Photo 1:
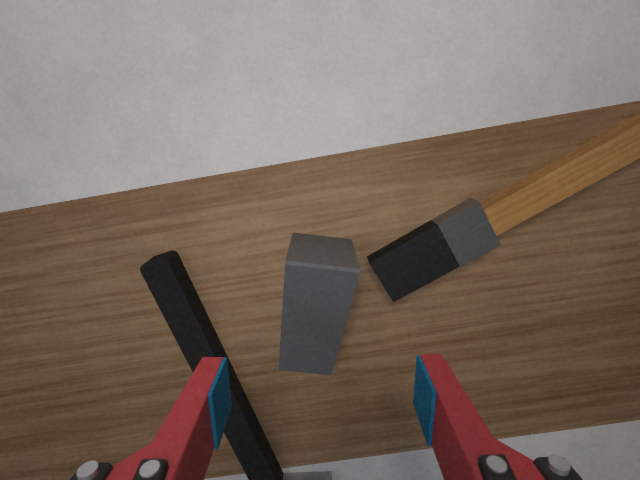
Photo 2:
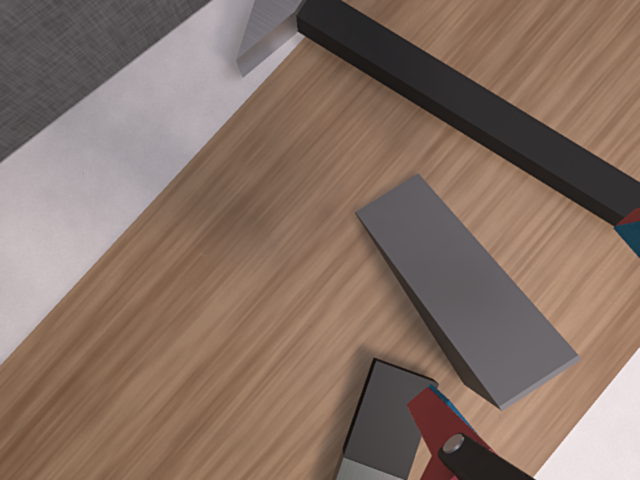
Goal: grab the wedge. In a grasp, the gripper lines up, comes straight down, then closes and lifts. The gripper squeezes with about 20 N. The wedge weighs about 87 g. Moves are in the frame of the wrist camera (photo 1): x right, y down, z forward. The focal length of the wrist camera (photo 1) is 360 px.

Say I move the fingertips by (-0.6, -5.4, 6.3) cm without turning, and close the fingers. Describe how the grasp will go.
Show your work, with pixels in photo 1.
Open fingertips: (247, 241) and (374, 239)
Their height above the table: 2.0 cm
Way in: clear.
The fingers overlap it by 3.0 cm from their tips.
Width at the pads: 3.6 cm
Once gripped, the pads press on it head-on.
Weight: about 87 g
Center of mass: (315, 298), 3.3 cm horizontally from the middle of where it's gripped
The pads can hold that.
Answer: It's held firmly, and lifts cleanly.
